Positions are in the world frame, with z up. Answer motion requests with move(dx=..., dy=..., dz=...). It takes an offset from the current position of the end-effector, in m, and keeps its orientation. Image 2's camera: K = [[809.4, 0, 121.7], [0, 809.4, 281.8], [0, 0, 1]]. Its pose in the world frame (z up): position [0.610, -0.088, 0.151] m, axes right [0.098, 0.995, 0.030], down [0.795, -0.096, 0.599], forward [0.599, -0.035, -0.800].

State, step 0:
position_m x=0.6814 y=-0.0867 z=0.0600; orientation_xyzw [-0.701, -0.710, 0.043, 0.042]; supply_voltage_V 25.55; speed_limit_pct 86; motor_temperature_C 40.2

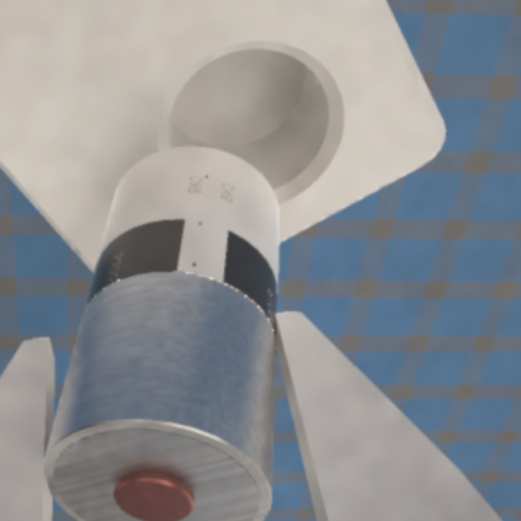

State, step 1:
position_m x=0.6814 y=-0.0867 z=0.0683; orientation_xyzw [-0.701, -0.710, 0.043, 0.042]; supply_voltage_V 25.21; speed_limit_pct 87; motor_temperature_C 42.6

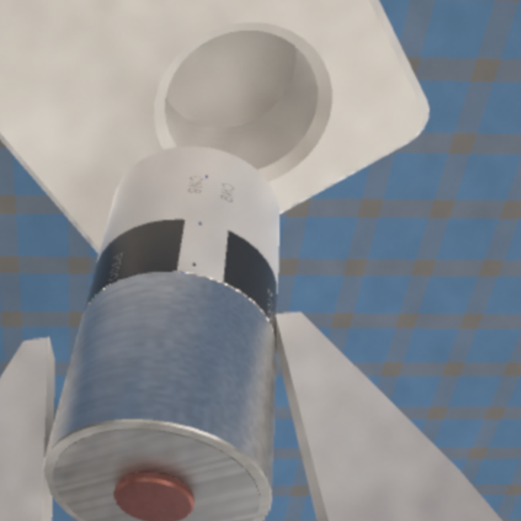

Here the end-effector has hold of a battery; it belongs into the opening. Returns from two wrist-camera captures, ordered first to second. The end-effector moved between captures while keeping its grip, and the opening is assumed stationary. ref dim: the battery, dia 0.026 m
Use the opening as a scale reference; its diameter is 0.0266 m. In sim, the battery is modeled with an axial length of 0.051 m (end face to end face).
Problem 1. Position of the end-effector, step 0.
x=0.6814 y=-0.0867 z=0.0600

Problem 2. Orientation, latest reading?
[-0.701, -0.710, 0.043, 0.042]

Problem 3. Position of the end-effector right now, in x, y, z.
x=0.6814 y=-0.0867 z=0.0683
